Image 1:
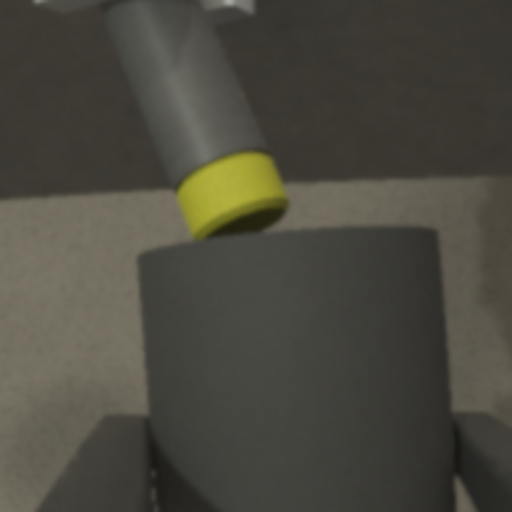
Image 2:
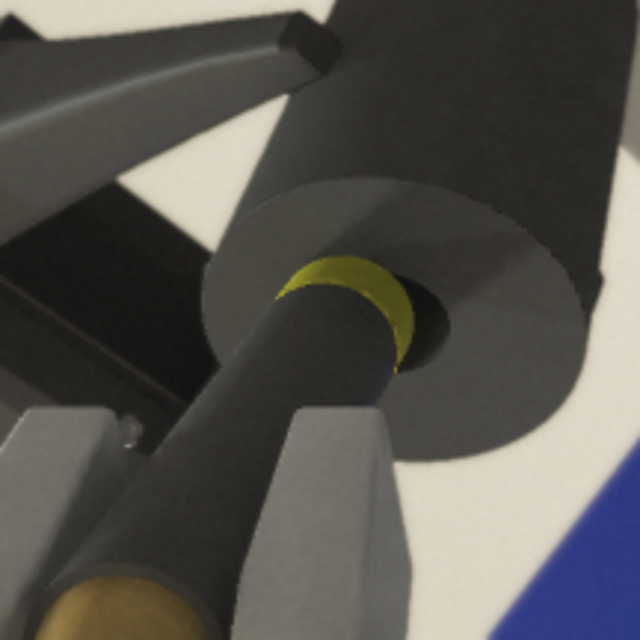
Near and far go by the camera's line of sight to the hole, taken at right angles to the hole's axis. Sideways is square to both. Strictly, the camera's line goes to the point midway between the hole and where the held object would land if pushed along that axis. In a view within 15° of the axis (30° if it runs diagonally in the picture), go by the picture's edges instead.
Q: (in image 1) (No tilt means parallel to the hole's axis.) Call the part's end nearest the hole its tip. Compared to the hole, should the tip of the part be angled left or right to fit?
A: Left.

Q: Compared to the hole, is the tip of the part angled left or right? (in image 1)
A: Right.

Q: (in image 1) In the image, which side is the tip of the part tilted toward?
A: Right

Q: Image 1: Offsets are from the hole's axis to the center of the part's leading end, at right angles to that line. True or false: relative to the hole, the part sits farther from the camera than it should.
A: False

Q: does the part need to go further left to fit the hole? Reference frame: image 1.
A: no

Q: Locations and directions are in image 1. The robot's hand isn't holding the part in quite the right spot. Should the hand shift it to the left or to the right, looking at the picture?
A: It should shift it to the right.

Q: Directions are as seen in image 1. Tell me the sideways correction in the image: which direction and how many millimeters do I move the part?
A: Right, 4.6 mm

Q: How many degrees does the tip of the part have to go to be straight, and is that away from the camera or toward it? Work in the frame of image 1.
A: 10.1°, away from the camera
